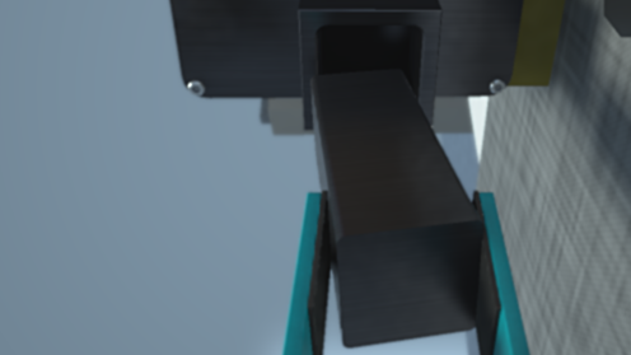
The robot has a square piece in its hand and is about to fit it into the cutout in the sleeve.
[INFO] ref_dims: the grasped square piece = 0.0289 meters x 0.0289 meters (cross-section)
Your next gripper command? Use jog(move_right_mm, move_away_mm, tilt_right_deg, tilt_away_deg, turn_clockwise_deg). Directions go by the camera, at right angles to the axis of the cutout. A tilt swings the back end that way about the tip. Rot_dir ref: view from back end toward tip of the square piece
jog(4.3, -10.9, -7, 5, 2)
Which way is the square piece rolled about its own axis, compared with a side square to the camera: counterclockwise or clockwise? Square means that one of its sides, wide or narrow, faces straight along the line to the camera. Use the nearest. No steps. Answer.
Clockwise
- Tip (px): (358, 114)
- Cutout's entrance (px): (369, 73)
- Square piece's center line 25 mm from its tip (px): (370, 153)
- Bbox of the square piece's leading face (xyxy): [310, 68, 403, 157]
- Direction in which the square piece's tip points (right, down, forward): [-0.17, -0.40, 0.90]
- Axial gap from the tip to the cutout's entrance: 6.2 mm
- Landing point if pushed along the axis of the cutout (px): (358, 104)
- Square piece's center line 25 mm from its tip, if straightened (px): (360, 161)
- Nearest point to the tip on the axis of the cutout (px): (370, 83)
